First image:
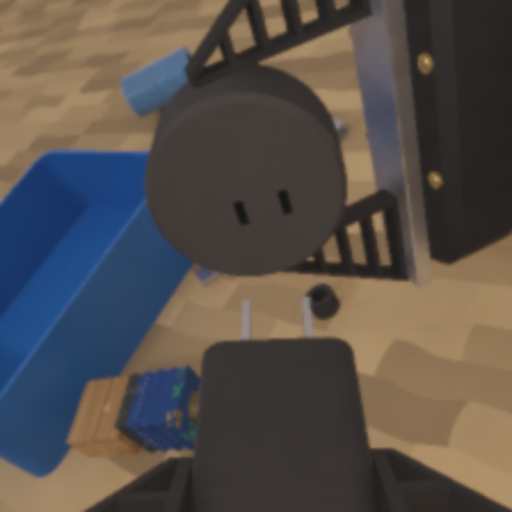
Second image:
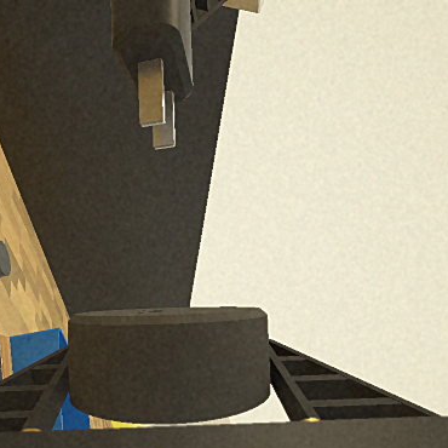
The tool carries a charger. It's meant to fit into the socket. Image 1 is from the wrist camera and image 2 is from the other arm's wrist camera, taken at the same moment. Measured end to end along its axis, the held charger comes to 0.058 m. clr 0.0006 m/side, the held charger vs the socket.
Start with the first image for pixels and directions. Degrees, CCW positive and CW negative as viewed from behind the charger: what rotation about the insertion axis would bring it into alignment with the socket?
13°
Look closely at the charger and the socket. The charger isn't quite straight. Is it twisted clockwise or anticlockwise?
clockwise
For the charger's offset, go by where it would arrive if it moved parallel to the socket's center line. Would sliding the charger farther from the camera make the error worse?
No
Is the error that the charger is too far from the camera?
No
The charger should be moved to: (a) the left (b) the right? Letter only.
a
